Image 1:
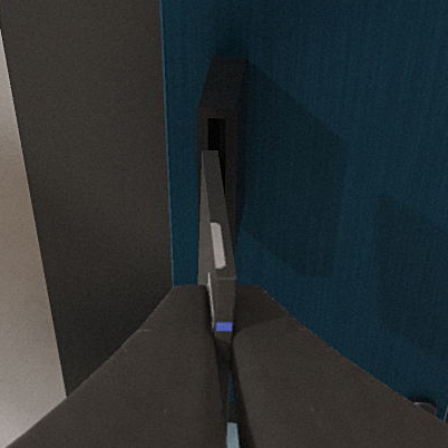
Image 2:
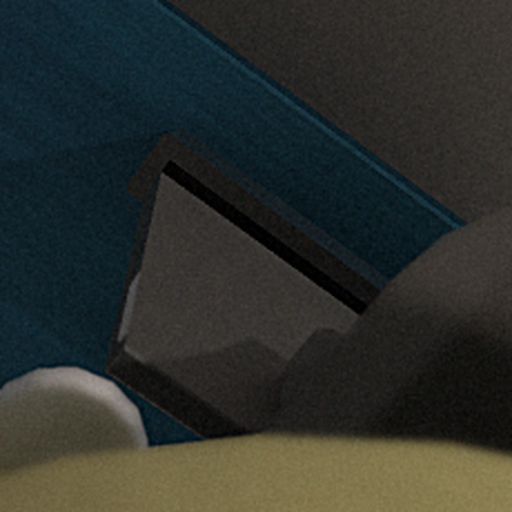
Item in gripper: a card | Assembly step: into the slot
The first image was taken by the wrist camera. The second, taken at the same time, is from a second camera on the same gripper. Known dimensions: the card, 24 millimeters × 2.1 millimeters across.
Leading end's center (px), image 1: (206,227)
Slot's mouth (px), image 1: (216,189)
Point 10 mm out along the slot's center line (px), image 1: (207,232)
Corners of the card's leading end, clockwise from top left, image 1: (201,149), (217,149), (211,298), (197,298)
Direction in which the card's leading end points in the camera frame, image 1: [-0.01, -0.58, 0.81]
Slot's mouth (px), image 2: (283,262)
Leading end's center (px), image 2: (281,274)
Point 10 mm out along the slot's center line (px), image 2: (279,277)
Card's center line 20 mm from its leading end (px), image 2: (279,386)
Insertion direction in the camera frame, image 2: [0.02, -0.17, 0.98]
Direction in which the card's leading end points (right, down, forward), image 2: [0.00, -0.42, 0.91]
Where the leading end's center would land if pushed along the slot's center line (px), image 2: (285,261)
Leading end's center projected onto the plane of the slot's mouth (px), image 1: (215,188)
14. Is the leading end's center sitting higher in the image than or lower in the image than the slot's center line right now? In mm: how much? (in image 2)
Higher, 0.1 mm
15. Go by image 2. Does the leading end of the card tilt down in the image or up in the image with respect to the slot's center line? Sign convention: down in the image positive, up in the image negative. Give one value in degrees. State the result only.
-15
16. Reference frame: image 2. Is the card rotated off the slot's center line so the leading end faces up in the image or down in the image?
Up
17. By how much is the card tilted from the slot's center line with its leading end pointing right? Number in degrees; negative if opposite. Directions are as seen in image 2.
-1
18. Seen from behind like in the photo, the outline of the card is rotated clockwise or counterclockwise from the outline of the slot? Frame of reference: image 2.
clockwise
